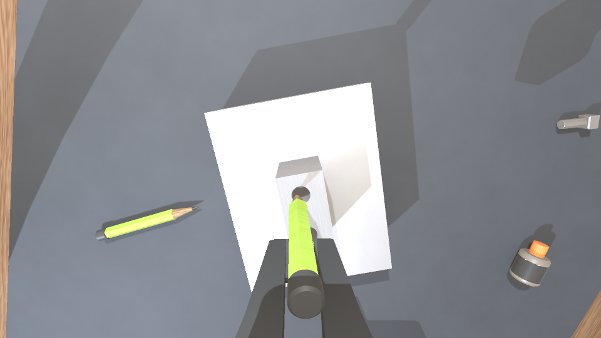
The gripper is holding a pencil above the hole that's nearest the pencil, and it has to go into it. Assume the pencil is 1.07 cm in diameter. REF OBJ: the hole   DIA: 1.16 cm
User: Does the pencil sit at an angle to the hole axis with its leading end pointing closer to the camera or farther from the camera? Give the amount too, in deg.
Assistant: farther, 2.1°
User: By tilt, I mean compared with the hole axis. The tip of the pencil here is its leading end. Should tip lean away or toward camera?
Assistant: toward
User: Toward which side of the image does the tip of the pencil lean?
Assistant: Left
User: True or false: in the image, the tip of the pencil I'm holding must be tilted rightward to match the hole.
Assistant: True
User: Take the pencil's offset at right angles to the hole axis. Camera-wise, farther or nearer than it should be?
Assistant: Nearer
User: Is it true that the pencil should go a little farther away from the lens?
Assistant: Yes
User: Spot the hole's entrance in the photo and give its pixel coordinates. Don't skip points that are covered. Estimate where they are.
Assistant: (301, 195)
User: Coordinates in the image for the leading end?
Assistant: (297, 194)
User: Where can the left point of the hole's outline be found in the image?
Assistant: (291, 195)
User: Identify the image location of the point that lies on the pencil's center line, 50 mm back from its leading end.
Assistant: (299, 227)
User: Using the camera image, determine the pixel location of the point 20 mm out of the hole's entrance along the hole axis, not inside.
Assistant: (301, 207)
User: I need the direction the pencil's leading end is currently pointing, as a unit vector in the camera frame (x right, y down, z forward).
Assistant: [-0.05, -0.22, 0.97]
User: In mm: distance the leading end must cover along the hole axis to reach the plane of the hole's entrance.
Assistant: 2.2 mm
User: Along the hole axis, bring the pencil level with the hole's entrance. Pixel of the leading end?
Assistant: (297, 192)
